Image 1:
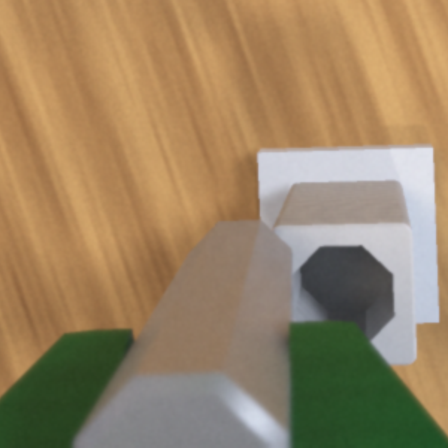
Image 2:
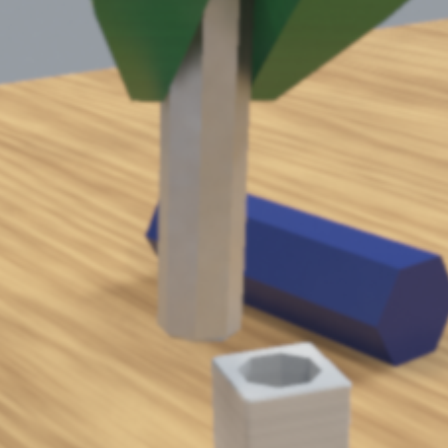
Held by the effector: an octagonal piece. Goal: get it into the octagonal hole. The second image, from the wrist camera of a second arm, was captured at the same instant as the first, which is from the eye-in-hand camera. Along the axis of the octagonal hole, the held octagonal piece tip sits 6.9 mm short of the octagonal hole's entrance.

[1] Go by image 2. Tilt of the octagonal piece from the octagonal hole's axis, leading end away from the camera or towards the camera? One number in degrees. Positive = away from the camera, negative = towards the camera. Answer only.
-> -5

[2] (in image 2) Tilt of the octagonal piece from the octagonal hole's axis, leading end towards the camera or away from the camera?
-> Towards

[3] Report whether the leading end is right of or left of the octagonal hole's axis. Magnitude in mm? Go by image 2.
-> 14 mm left

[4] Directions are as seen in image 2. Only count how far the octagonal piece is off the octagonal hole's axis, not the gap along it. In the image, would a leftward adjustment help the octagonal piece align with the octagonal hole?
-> No

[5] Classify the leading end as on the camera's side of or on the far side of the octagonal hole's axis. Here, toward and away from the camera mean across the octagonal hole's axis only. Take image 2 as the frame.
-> Far side

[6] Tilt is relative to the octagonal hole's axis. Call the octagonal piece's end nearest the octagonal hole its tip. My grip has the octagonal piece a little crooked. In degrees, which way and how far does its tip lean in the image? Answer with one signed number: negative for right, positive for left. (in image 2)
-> 3°

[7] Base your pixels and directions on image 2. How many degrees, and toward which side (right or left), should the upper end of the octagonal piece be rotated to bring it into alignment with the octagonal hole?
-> 3° to the left
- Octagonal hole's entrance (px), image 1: (342, 296)
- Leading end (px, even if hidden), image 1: (241, 270)
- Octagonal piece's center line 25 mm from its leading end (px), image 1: (226, 324)
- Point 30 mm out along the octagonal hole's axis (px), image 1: (335, 386)
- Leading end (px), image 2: (198, 331)
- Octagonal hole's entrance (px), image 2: (279, 369)
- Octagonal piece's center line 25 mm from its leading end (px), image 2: (202, 186)
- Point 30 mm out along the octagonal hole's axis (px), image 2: (279, 201)
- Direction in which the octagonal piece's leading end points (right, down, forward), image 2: [-0.05, 0.92, 0.38]
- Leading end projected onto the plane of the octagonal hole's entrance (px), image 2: (200, 368)
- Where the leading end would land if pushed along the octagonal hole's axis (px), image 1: (248, 256)

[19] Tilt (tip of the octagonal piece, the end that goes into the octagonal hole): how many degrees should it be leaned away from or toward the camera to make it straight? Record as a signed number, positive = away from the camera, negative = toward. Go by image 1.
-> -5°

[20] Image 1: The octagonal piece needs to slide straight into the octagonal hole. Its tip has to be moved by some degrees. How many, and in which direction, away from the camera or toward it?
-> 5 degrees, toward the camera.

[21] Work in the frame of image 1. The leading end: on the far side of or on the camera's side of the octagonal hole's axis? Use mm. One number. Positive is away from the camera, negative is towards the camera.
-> -2

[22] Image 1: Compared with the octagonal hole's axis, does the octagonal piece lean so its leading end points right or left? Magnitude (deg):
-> 3° left

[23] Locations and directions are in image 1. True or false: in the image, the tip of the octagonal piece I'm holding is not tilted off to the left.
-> False
